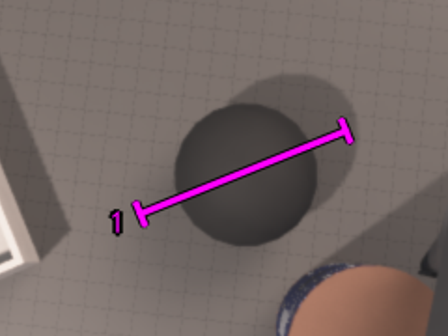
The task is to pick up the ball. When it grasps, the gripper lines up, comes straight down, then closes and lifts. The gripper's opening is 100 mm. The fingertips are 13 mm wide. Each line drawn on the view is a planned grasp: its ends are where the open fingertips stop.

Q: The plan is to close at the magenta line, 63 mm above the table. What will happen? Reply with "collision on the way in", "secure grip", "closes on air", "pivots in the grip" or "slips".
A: slips
